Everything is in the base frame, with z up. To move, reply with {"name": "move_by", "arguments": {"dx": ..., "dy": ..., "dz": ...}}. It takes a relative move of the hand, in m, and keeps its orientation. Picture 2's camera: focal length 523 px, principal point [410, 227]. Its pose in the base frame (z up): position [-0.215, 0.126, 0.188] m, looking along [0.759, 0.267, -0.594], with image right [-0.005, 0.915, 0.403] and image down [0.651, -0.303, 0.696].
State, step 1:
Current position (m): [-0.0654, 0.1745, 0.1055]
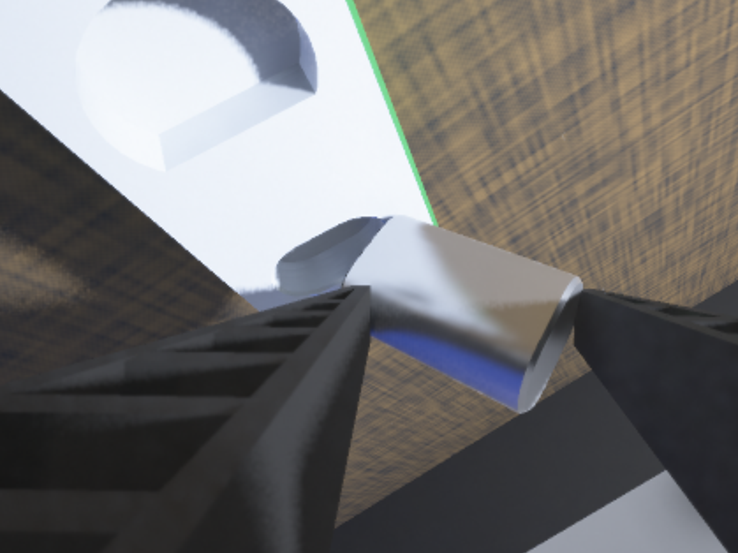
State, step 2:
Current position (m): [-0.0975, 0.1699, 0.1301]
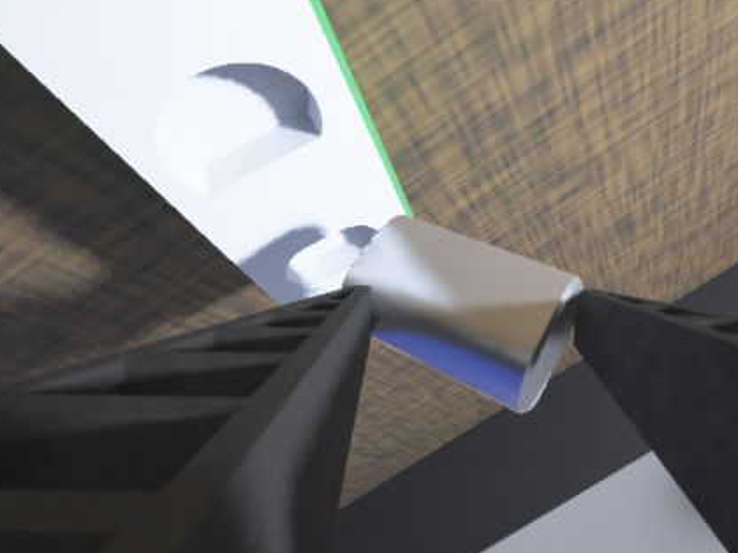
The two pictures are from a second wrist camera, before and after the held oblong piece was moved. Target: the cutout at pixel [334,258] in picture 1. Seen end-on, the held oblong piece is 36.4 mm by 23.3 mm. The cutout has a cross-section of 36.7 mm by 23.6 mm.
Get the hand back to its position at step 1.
{"name": "move_by", "arguments": {"dx": 0.0321, "dy": 0.0046, "dz": -0.0246}}
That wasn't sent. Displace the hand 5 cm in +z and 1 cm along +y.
{"name": "move_by", "arguments": {"dx": 0.0000, "dy": 0.0100, "dz": 0.0500}}
